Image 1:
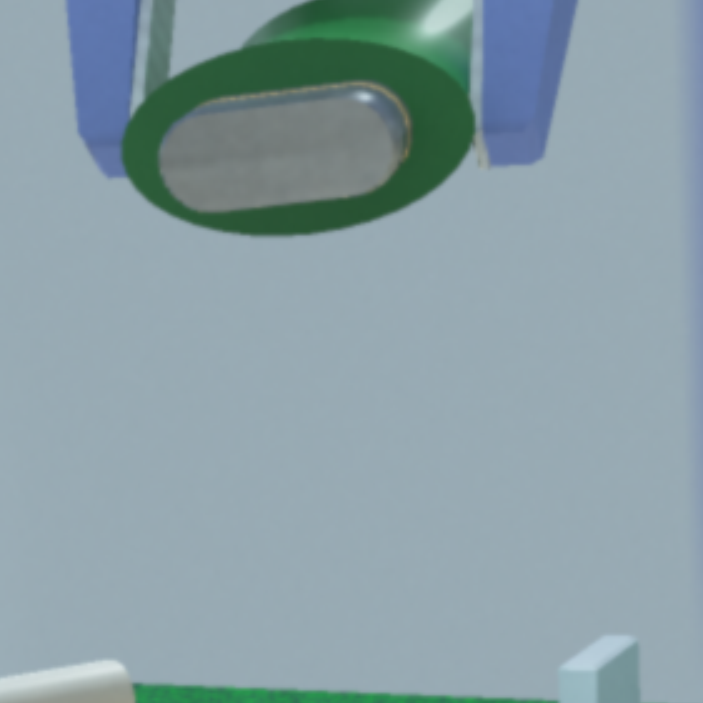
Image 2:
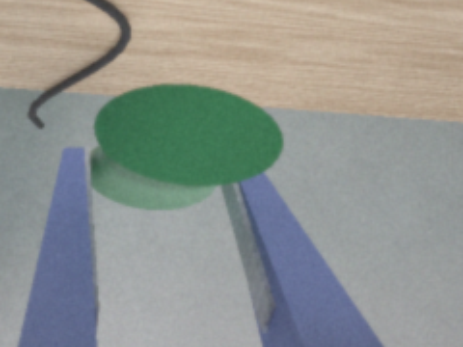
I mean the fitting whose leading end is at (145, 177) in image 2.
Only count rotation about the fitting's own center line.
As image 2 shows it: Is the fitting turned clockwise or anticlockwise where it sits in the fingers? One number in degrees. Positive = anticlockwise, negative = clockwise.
-5.0

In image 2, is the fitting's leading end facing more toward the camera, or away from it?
Away

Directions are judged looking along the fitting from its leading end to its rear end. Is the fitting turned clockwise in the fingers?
No

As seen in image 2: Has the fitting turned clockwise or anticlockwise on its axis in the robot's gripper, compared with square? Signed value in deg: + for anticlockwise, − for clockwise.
-5.0
